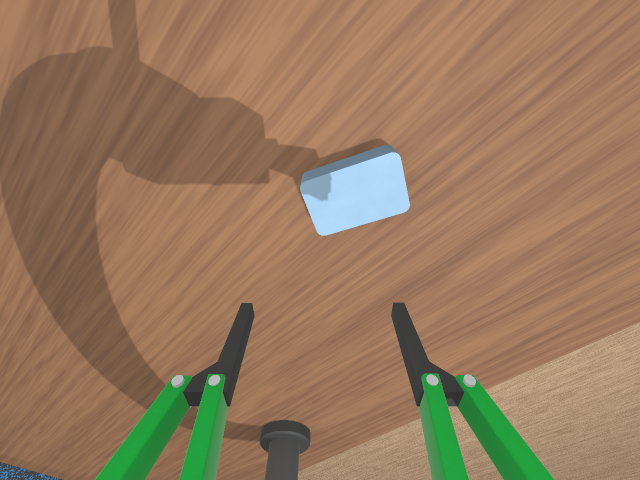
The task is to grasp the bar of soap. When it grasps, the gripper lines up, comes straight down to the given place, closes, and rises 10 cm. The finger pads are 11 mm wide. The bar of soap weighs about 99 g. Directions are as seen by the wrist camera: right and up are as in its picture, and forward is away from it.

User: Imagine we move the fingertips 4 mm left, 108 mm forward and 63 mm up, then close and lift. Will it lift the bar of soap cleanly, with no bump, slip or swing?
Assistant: No

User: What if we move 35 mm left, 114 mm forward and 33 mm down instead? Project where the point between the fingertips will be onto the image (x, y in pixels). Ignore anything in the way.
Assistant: (285, 313)

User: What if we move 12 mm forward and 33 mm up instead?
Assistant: (322, 250)

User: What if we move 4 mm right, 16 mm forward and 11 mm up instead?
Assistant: (329, 285)

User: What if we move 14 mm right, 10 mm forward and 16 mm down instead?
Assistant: (346, 332)

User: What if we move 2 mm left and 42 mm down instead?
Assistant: (319, 384)

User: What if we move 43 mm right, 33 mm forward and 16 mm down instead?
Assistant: (384, 321)

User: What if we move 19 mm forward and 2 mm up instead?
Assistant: (322, 299)

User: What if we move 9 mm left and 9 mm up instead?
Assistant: (306, 293)
